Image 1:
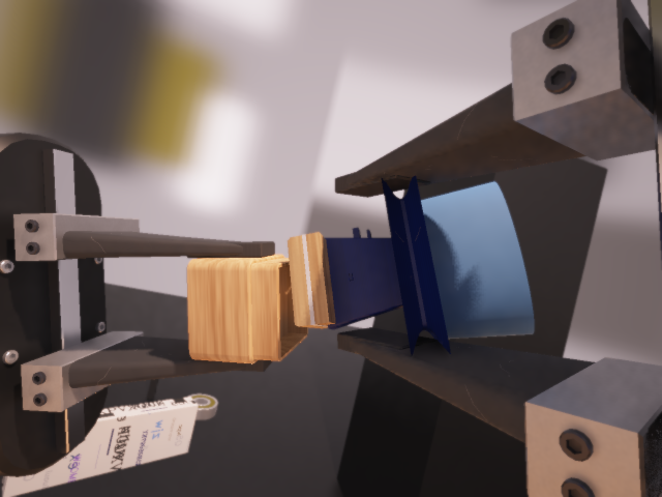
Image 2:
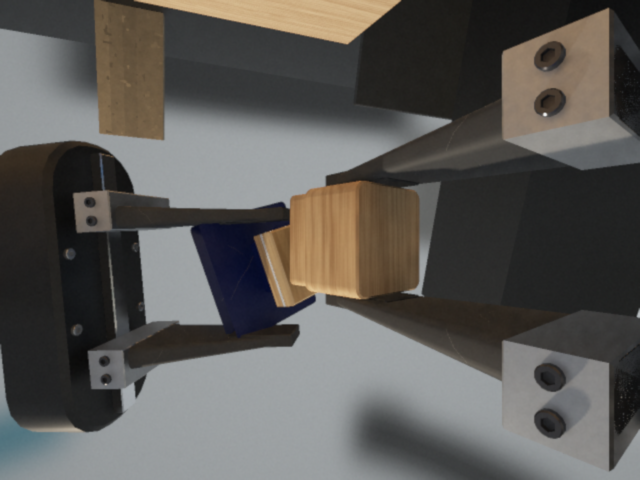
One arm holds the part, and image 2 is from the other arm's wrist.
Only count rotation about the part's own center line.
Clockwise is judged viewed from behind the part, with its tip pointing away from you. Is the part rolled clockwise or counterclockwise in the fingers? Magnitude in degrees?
11.5° clockwise
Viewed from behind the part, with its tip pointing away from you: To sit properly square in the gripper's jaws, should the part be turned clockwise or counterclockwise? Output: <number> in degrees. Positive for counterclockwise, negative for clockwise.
11.5
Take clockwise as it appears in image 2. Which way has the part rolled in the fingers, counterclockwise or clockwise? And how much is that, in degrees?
11.5° counterclockwise
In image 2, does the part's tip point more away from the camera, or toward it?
toward
